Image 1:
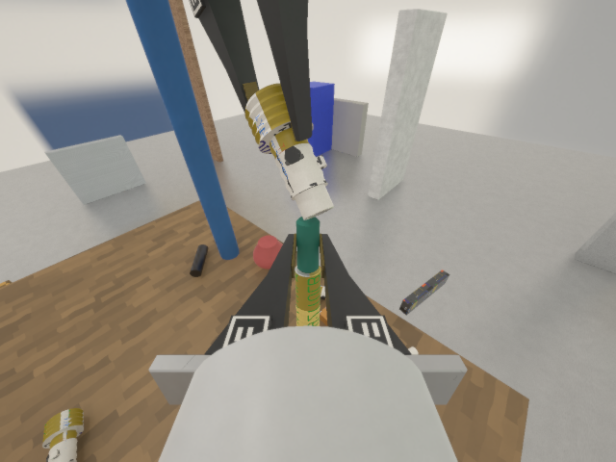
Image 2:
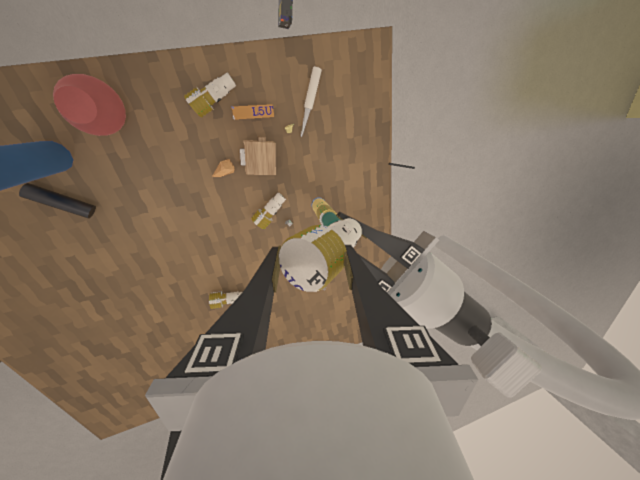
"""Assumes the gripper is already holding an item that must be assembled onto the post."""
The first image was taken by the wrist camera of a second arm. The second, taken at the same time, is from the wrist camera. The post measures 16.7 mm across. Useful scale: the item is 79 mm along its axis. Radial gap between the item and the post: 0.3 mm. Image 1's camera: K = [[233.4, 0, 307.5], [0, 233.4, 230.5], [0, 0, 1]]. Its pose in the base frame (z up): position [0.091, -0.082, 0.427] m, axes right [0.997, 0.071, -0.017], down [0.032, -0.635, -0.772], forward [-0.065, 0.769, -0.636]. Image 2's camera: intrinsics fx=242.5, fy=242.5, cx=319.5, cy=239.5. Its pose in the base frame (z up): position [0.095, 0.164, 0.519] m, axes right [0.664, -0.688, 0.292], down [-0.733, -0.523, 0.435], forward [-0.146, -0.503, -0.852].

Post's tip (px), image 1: (307, 218)
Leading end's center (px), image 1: (319, 213)
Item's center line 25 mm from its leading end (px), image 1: (303, 178)
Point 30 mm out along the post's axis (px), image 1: (307, 175)
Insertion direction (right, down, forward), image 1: [0.00, 0.90, 0.44]
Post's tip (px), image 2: (336, 229)
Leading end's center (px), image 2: (350, 230)
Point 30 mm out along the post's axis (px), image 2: (343, 238)
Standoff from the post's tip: 7 mm
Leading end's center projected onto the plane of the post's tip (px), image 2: (348, 228)
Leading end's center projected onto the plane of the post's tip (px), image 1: (318, 223)

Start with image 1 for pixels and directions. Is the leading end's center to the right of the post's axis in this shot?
Yes

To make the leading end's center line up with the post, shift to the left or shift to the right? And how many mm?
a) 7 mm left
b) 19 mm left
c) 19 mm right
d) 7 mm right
a

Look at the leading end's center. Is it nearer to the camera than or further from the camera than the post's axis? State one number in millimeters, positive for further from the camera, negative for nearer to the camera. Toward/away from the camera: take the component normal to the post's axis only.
-8

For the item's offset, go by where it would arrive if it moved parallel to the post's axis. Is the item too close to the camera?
Yes.

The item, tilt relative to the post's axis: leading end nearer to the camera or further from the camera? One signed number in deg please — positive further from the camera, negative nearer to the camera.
-27

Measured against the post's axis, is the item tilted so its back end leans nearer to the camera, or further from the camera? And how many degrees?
27° further

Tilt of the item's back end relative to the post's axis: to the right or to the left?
Left

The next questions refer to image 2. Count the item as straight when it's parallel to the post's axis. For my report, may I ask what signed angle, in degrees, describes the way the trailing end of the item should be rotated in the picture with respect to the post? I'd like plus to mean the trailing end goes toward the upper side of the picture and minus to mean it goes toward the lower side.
+3°

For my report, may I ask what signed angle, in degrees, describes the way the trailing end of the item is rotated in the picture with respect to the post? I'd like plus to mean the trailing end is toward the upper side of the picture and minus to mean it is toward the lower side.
-3°
